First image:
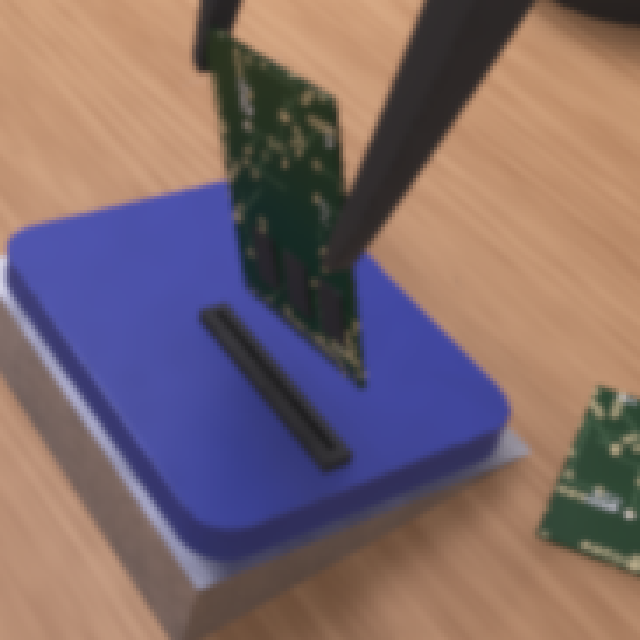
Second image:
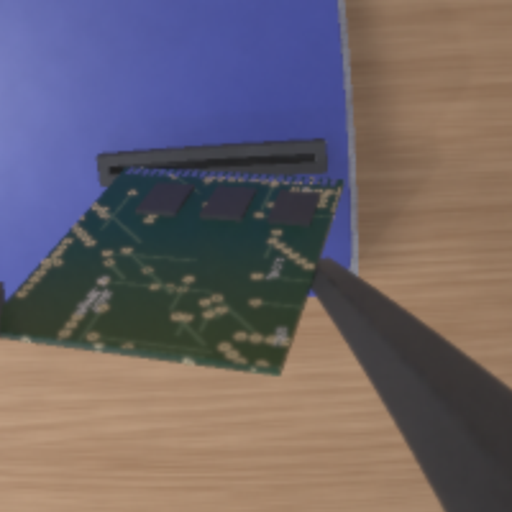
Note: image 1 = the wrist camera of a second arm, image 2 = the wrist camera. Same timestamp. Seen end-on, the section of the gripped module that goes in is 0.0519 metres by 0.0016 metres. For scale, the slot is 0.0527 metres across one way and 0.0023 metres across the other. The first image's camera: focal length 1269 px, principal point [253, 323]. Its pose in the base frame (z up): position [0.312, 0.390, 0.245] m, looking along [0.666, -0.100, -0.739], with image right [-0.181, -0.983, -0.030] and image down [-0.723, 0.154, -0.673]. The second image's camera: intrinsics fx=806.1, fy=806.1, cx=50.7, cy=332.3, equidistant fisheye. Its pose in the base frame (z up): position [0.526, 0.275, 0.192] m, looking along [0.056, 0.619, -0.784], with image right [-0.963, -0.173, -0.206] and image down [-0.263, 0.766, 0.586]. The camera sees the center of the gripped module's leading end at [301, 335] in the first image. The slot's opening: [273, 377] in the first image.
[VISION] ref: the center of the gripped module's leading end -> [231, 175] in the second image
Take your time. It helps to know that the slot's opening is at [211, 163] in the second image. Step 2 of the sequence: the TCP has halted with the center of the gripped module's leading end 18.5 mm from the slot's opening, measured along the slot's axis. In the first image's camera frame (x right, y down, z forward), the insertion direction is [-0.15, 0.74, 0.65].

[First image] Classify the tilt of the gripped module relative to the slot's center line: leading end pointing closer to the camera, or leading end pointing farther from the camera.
Closer
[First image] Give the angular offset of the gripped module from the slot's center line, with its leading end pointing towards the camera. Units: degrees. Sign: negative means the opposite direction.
3
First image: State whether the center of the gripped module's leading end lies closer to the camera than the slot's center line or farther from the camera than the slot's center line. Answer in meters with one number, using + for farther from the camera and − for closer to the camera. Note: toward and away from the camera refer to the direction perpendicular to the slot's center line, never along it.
-0.004
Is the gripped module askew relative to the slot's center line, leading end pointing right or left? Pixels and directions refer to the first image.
Right
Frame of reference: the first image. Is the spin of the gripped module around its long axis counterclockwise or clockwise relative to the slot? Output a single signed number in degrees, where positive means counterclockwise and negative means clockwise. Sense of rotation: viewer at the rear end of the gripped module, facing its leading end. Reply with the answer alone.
-2
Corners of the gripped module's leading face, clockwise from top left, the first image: [246, 290], [251, 287], [365, 386], [359, 389]
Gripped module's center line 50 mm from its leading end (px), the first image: [276, 145]
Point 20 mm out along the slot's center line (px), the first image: [287, 316]
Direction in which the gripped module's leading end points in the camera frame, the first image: [0.13, 0.81, 0.57]
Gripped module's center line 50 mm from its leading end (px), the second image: [161, 287]
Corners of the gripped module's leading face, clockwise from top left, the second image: [128, 167], [341, 178], [341, 185], [129, 173]
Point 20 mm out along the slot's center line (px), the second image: [206, 181]
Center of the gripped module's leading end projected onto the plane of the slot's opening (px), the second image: [233, 159]
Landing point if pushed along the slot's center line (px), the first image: [288, 391]
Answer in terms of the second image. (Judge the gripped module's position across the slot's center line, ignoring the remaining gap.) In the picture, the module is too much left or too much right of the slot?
Too much right
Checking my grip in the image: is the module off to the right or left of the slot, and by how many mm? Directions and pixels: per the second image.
Right, 6 mm
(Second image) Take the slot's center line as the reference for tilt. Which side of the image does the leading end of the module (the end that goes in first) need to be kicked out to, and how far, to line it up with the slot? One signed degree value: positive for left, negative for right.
12°
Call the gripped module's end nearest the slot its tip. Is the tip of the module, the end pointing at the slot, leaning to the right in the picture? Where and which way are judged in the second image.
Yes
